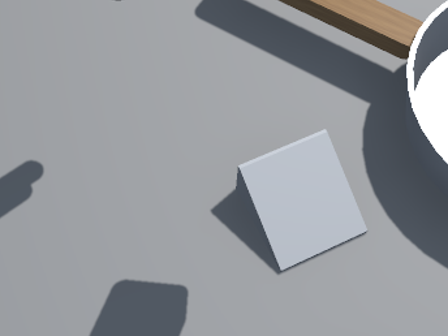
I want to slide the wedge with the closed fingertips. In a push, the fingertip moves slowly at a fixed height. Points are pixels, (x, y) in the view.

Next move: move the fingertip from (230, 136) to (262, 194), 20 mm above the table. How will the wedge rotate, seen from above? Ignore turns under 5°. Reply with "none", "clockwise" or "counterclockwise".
counterclockwise
